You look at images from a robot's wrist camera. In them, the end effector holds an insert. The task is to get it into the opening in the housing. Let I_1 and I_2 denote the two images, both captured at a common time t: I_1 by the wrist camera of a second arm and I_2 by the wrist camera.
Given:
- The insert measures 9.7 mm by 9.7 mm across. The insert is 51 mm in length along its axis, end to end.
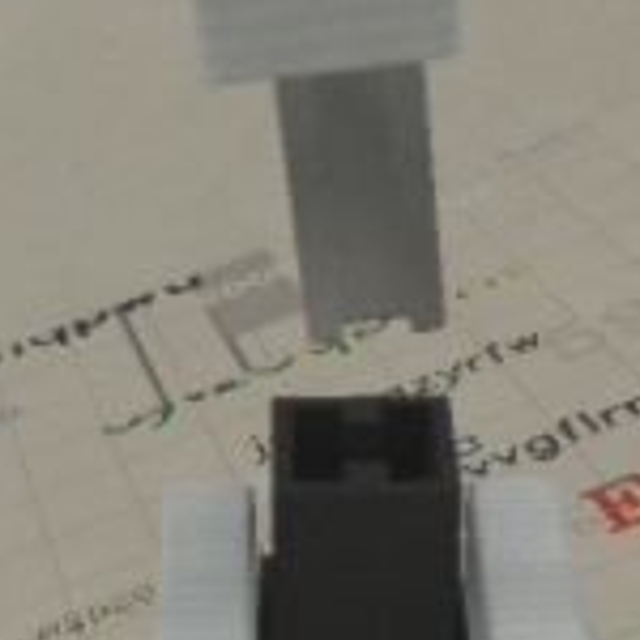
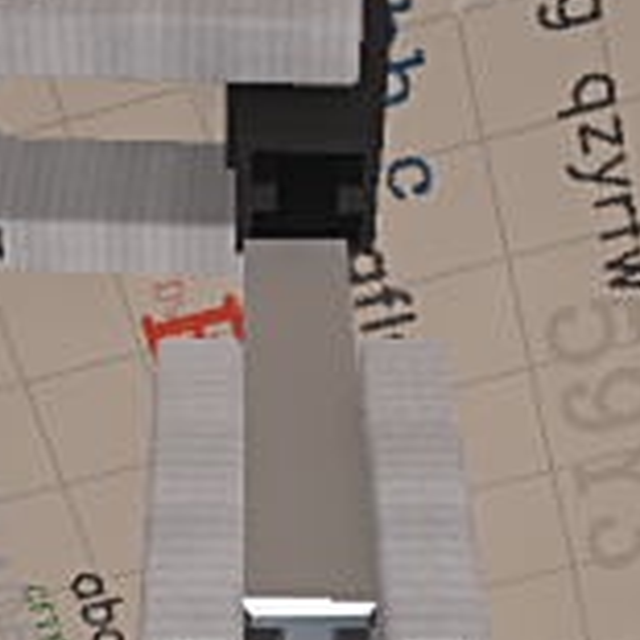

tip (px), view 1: (375, 309)
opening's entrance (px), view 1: (363, 440)
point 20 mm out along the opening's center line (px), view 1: (366, 198)
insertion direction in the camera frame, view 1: [0.01, 0.79, 0.62]
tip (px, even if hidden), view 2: (293, 280)
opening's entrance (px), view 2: (306, 199)
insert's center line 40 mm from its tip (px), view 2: (304, 555)
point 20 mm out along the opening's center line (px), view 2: (308, 330)
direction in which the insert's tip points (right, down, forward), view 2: [0.01, -0.65, 0.76]
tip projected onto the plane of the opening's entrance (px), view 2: (292, 204)
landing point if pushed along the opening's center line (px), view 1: (372, 450)

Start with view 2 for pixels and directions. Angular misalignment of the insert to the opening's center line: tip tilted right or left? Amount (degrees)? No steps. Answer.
left, 1.1°

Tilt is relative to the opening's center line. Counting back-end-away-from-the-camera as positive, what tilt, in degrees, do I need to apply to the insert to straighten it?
6.3 degrees

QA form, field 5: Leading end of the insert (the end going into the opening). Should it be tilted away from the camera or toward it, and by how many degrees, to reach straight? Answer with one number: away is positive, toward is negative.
-6.3°
